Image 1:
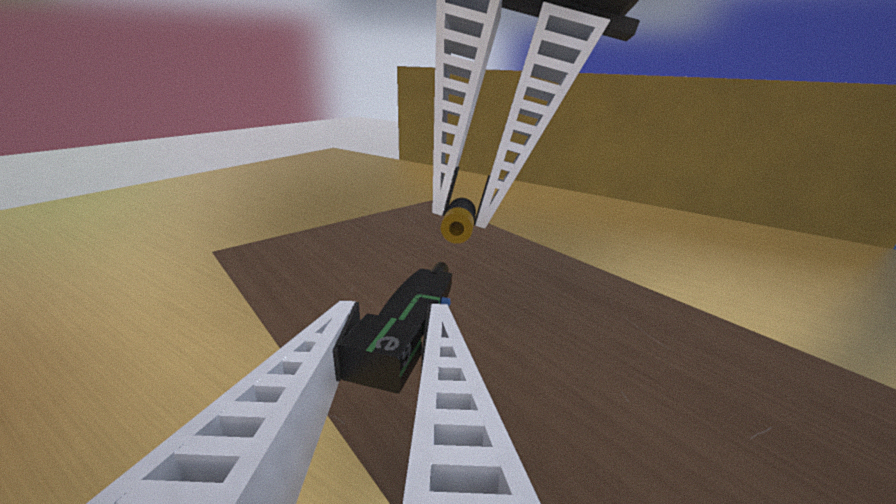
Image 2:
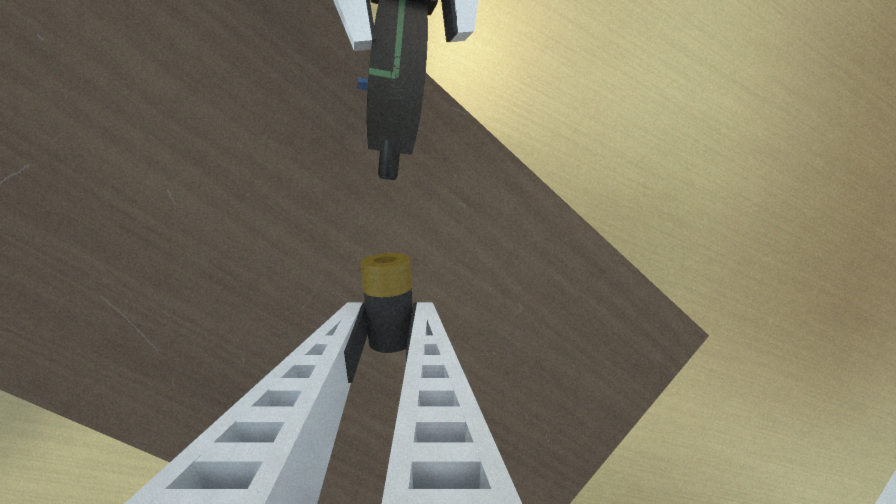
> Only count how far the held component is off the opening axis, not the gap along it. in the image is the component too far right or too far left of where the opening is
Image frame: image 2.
too far right
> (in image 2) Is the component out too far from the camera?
Yes
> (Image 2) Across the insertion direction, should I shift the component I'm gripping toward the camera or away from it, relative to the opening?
I should shift it toward the camera.
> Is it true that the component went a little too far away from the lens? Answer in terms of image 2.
Yes
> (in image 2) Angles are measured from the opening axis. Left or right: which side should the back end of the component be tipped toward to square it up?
Left
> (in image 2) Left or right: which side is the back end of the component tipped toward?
Right
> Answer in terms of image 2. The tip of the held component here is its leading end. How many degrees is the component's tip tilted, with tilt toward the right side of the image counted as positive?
-9°
